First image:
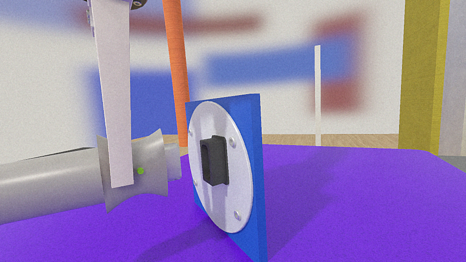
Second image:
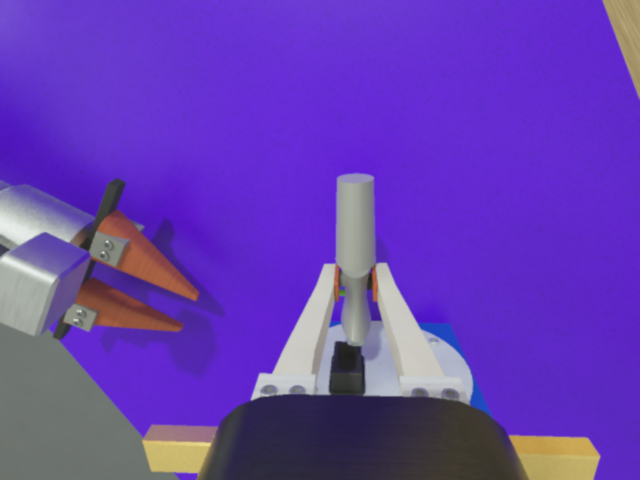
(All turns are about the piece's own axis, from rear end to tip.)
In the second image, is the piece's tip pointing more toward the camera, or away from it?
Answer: away
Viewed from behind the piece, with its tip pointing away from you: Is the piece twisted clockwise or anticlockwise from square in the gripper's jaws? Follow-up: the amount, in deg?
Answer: 0°
